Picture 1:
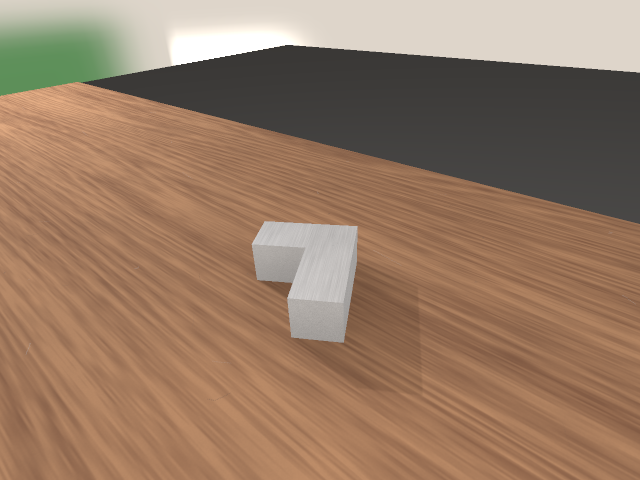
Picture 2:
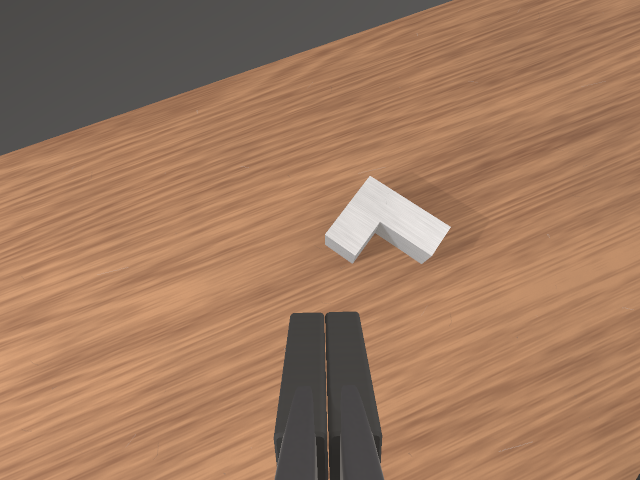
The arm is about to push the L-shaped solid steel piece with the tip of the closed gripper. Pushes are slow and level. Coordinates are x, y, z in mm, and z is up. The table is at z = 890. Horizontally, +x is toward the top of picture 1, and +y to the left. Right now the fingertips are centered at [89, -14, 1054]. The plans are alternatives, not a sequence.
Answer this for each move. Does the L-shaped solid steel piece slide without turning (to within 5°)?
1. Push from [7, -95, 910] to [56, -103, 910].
Yes.
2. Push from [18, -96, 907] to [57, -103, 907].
Yes.
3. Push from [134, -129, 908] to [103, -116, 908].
Yes.
